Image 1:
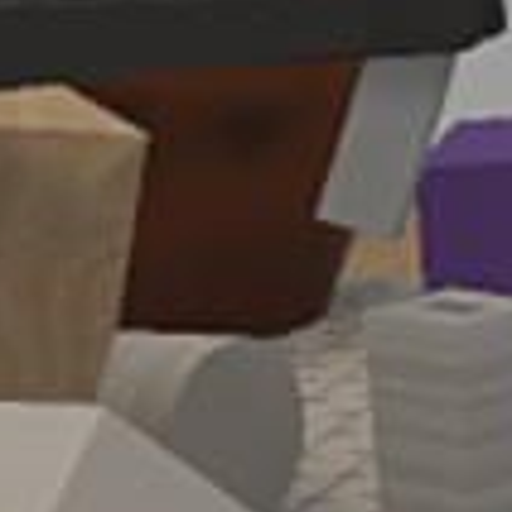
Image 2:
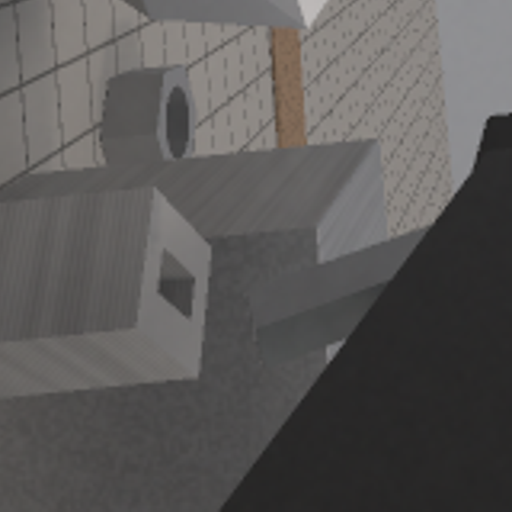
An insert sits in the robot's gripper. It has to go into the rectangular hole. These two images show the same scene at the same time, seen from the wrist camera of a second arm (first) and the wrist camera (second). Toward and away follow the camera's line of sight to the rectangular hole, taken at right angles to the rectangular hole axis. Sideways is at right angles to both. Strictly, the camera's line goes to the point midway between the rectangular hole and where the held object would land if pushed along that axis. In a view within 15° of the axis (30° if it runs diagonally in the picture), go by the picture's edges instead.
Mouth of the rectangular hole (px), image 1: (452, 306)
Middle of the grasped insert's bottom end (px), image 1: (358, 228)
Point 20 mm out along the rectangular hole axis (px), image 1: (437, 121)
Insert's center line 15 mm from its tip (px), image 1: (401, 94)
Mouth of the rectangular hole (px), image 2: (177, 284)
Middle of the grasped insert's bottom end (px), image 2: (252, 329)
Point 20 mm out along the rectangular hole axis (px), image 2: (402, 261)
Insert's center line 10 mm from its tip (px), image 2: (372, 285)
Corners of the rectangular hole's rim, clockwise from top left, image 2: (163, 246), (195, 277), (190, 321), (157, 292)
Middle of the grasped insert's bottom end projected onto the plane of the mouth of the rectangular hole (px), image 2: (141, 340)
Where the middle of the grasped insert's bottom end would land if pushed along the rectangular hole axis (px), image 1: (365, 312)
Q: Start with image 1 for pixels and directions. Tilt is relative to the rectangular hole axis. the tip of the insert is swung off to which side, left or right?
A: left
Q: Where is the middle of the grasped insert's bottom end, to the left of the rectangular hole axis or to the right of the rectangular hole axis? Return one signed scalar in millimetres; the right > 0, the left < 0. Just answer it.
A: -9.1
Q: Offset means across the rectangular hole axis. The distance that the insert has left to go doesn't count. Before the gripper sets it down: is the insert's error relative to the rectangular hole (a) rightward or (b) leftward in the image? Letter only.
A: b
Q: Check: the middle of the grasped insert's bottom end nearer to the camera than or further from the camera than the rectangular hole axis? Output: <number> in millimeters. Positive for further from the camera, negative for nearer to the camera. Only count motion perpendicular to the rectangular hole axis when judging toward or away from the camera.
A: 2.2
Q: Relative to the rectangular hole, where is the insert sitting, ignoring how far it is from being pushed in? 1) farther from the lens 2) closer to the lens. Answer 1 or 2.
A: 1
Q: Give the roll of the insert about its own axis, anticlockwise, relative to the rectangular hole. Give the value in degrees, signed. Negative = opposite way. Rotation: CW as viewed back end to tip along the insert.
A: 39
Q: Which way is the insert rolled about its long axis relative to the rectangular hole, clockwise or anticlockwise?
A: Anticlockwise
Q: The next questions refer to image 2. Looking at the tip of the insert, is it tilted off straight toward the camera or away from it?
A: Toward
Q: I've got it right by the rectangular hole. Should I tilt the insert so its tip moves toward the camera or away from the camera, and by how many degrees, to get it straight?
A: Tip away from the camera, 17°
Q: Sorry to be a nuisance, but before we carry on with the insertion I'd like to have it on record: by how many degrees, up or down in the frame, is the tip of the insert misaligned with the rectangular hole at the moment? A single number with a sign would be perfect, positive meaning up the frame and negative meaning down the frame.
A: -14°
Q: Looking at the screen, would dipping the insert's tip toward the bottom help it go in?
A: No
